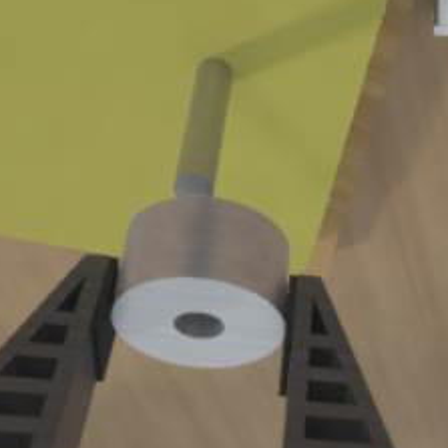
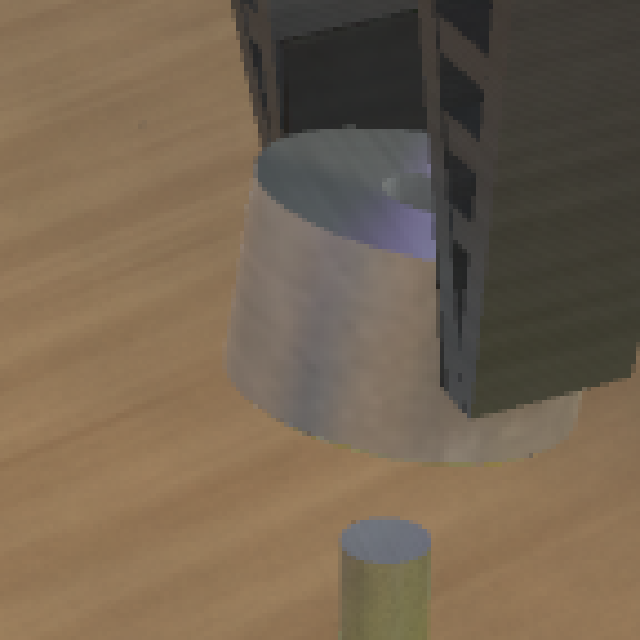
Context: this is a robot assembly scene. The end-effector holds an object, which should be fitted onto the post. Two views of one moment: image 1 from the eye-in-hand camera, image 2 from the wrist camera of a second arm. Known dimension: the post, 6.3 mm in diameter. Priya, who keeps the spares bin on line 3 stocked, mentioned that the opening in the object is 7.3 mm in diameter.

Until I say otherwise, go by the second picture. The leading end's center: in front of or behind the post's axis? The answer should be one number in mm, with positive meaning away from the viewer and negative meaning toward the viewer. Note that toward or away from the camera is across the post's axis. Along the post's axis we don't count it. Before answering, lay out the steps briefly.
The second picture: leading end at (399, 388), post at (385, 540)
The first picture: leading end at (208, 245), post at (193, 189)
Let g be the gap along the axis, d the offset away from the second picture's camera, and s the offset to the right in the second picture
s ≈ 0.7 mm
In the second picture it looks 10.4 mm out along the axis: 0.86 g + 0.51 d = 10.4
In the first picture it looks 3.7 mm across the axis (right is positive): 0.96 d - 0.28 s = 3.7
Solving: g = 9.7 mm, d = 4.1 mm
Answer: +4.1
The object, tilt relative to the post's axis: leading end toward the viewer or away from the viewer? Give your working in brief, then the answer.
If it were straight, the object would be seen about 62° from end-on
It's seen about 67° from end-on
Its back end leans 67 - 62 = 5° away from the viewer, so its leading end points toward the viewer
Answer: Toward
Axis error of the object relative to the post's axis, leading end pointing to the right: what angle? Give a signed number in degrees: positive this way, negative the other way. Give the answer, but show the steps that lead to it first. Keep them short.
Leading end at (399, 388)
10 mm back along its center line: (425, 252)
If it were straight, that would be at (403, 255)
The difference has a component of 22.8 px to the right
At about 15.01 px/mm, that's 22.8 / 15.01 = 1.5 mm
Its back end leans asin(1.5 / 10) = 9° that way, so its leading end points to the left
Answer: -9
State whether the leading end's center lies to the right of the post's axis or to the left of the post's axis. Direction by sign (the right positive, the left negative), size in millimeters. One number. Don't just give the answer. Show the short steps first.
Leading end at (399, 388), post at (385, 540)
Gap along the axis ≈ 9.7 mm
Pushed straight on, it lands at (397, 510)
Its miss has a component of 10.6 px to the right
Scale that way ≈ 14.48 px/mm
Offset = 10.6 / 14.48 = 0.7 mm
Answer: +0.7
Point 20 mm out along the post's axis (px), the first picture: (176, 282)
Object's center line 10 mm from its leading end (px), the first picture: (202, 301)
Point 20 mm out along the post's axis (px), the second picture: (391, 277)
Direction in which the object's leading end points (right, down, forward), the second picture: [-0.16, 0.88, 0.46]
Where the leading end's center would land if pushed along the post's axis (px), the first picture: (215, 203)
